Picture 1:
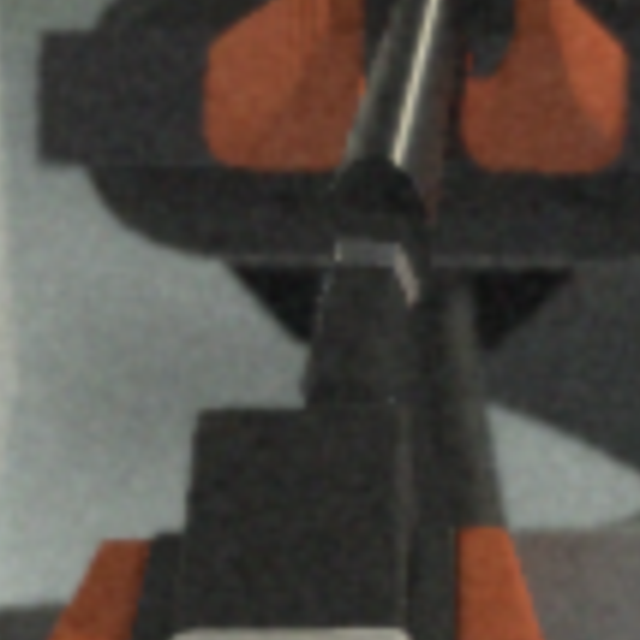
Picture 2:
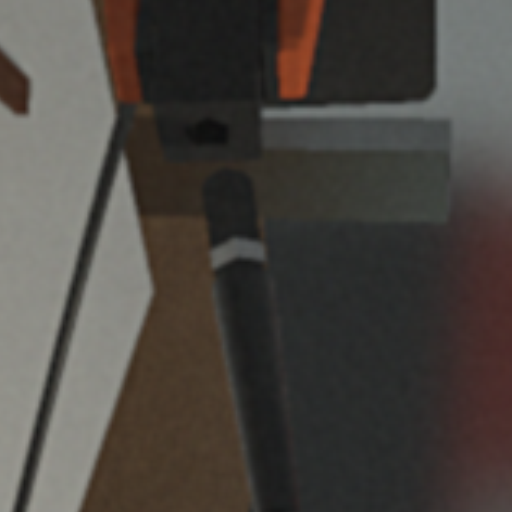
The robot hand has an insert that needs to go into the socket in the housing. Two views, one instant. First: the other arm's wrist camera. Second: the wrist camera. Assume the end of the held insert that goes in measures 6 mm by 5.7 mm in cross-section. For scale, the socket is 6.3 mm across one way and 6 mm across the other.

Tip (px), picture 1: [342, 400]
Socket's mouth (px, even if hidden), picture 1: [308, 477]
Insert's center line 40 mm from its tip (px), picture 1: [426, 21]
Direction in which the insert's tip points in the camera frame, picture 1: [-0.19, 0.70, -0.69]
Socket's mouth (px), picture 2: [209, 133]
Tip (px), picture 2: [225, 177]
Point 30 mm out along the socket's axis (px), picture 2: [207, 371]
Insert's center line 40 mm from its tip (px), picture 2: [276, 507]
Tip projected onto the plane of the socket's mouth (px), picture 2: [226, 135]
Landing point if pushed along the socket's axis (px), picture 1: [340, 469]
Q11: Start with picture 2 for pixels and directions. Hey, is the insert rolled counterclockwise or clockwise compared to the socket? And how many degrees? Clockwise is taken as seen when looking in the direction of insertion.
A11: Counterclockwise, 2°
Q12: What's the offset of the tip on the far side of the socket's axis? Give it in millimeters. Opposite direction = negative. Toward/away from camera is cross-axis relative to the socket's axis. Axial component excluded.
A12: 0.4
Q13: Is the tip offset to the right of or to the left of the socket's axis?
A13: Right
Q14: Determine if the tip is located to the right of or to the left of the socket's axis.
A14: Right
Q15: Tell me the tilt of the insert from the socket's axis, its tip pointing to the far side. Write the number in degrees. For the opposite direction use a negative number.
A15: 1
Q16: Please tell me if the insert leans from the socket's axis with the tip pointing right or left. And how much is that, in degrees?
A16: Left, 8°
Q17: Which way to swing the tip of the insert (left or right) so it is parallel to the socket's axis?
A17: Right
